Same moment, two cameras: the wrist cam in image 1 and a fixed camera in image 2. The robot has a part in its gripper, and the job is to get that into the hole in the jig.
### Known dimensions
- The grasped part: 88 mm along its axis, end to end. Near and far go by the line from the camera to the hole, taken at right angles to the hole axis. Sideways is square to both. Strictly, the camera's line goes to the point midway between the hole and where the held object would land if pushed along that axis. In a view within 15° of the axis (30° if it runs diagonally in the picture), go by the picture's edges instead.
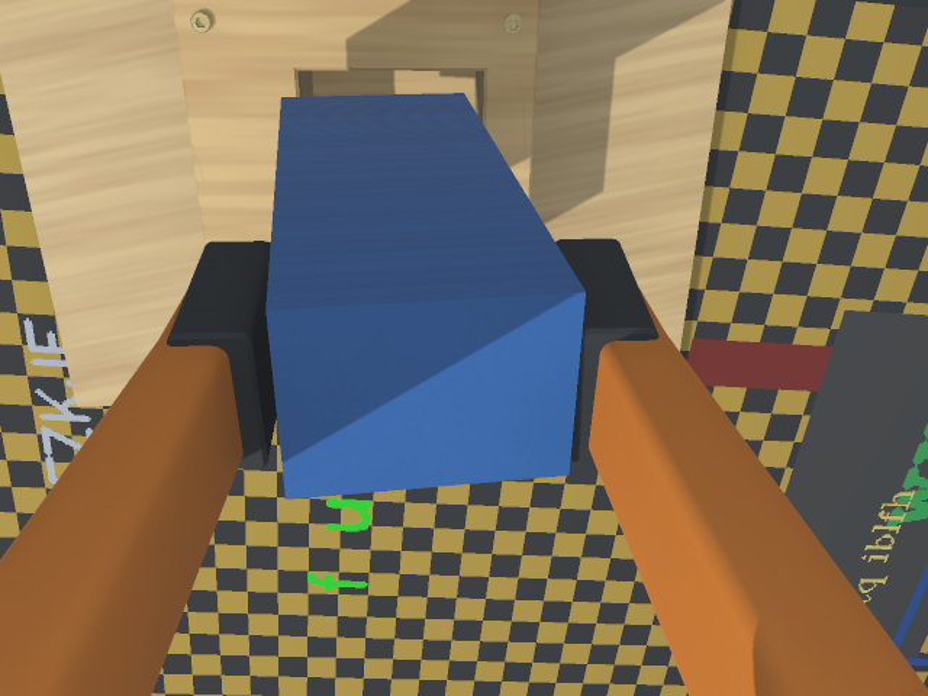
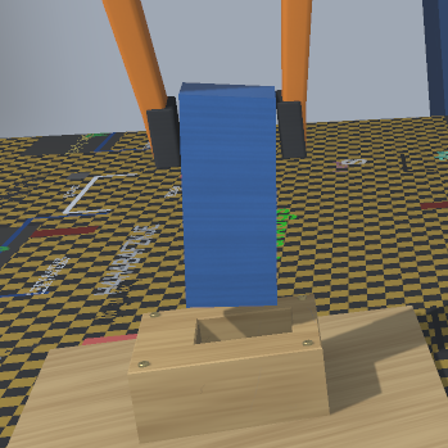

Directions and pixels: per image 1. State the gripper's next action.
Swing the part's back end 6.0 degrees left, pivoting on its tip. Shift the part 3.1 mm right. Then push it straight in.
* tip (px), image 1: (376, 159)
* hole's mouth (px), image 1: (393, 140)
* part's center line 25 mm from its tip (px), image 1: (386, 204)
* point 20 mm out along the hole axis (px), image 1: (391, 169)
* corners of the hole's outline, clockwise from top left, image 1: (297, 71), (484, 71), (481, 204), (307, 205)
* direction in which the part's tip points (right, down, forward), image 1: [-0.15, -0.49, 0.86]
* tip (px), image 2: (232, 295)
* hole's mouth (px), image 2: (244, 324)
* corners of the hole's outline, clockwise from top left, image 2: (198, 318), (290, 307), (292, 331), (195, 343)
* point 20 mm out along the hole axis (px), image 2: (238, 281)
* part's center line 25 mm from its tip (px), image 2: (231, 239)
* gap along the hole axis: 14.0 mm
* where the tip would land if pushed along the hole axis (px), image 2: (236, 325)
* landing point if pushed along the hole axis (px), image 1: (378, 140)
